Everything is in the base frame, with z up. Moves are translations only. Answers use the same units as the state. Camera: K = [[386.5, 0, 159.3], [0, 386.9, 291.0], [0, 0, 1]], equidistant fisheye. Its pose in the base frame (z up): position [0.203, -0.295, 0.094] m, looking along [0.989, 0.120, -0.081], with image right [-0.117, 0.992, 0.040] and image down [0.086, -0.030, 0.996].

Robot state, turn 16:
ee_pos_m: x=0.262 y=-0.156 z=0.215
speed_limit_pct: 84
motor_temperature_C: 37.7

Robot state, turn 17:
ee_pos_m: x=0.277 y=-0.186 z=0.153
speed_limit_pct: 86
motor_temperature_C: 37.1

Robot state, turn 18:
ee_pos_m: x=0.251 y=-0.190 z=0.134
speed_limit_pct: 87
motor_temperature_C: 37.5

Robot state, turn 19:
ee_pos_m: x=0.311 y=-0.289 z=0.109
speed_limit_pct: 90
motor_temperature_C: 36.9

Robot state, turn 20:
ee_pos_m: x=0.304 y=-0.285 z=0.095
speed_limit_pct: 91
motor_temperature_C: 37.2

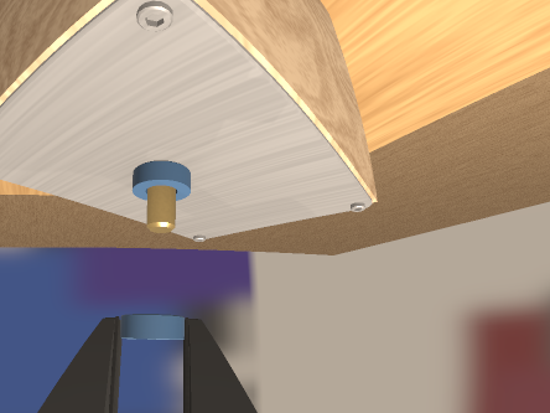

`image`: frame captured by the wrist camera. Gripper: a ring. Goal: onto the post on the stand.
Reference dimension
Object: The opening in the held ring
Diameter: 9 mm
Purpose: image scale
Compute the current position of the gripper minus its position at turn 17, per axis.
x=0.027 y=-0.099 z=-0.058
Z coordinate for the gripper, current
0.095
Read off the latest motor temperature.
37.2 C
